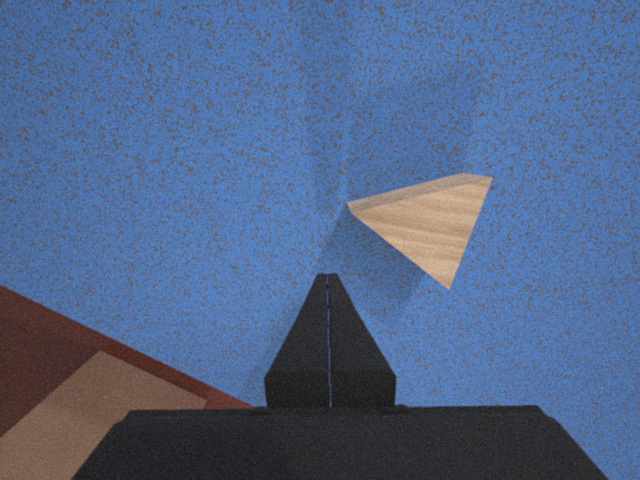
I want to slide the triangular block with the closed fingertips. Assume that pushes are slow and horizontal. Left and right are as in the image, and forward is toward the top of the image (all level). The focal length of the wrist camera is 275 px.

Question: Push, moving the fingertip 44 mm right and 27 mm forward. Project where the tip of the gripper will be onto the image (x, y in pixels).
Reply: (407, 234)

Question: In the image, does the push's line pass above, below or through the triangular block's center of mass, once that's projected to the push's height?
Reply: Through it

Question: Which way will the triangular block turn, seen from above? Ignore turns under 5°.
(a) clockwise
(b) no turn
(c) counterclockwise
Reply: b
